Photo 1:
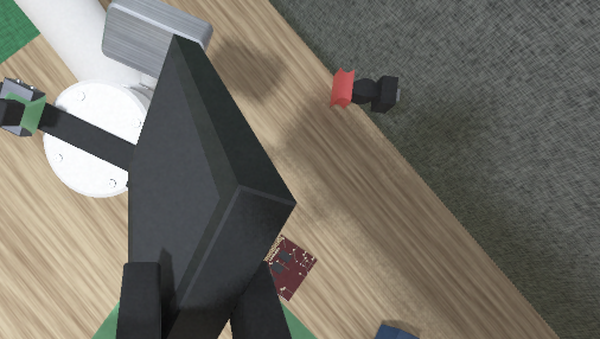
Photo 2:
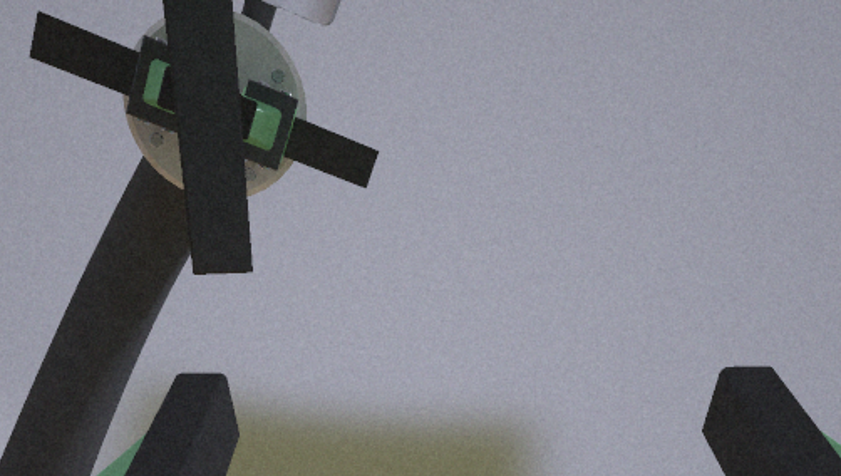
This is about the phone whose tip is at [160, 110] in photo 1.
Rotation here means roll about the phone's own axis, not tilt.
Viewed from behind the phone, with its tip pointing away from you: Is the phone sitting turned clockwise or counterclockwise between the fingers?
Clockwise
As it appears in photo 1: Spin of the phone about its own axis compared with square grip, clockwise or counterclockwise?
Clockwise
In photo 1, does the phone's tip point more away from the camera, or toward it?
Away
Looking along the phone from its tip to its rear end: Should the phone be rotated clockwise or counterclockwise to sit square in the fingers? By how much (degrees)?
21 degrees clockwise
